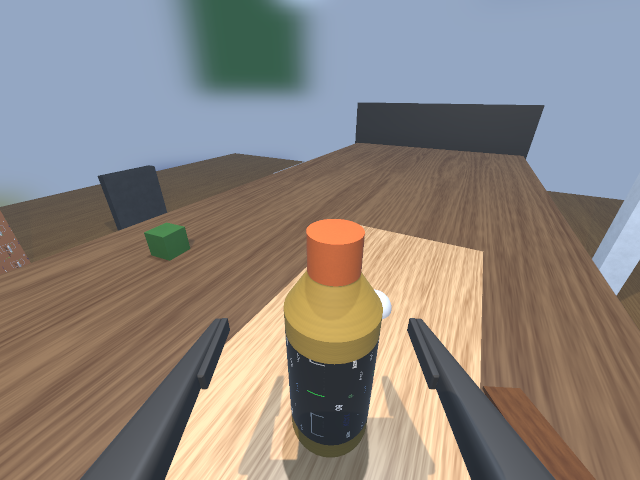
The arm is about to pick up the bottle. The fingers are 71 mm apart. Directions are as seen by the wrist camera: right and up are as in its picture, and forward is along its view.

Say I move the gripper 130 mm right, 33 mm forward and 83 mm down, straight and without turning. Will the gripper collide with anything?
No.
